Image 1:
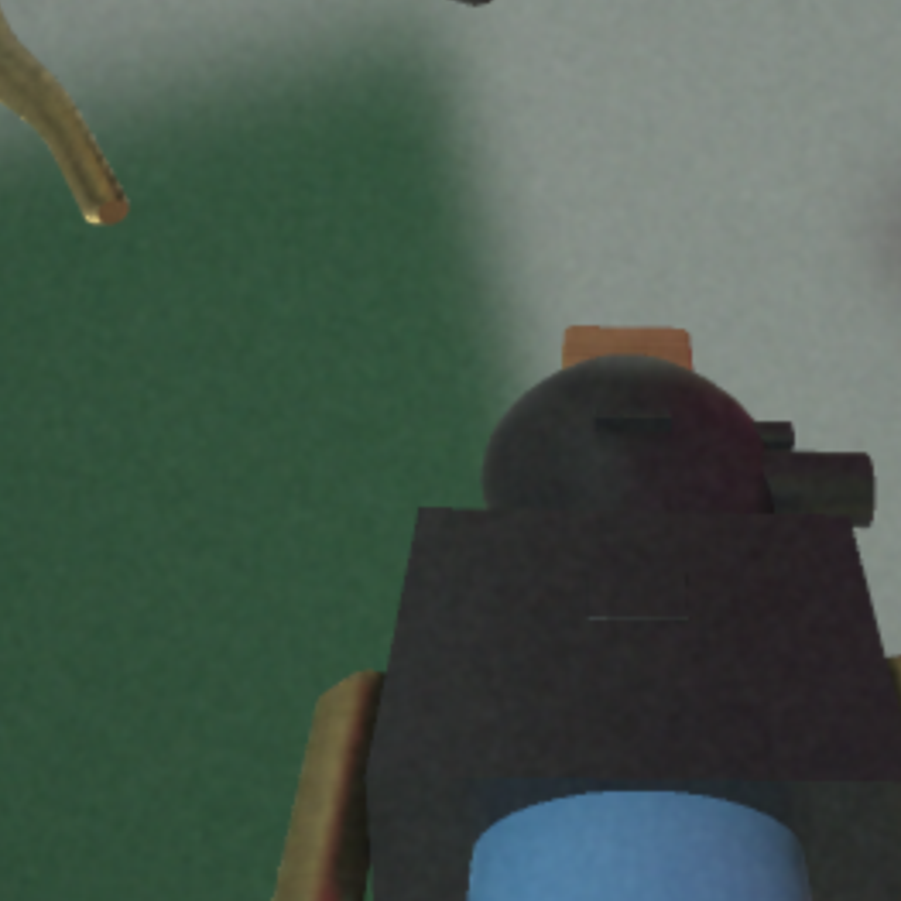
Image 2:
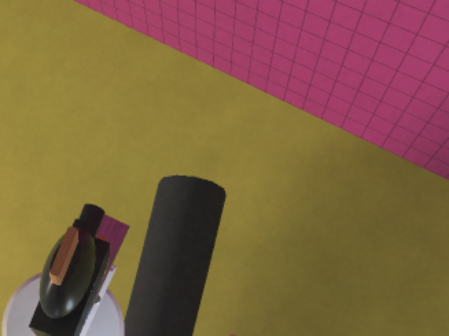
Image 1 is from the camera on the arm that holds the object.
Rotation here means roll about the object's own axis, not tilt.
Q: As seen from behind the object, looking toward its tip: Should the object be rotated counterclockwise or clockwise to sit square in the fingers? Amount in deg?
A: 3.2° counterclockwise
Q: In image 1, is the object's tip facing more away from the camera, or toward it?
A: away
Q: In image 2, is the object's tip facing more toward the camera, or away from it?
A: toward
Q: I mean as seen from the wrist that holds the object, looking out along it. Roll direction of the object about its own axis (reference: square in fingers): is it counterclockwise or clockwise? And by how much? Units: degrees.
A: 3.2° clockwise
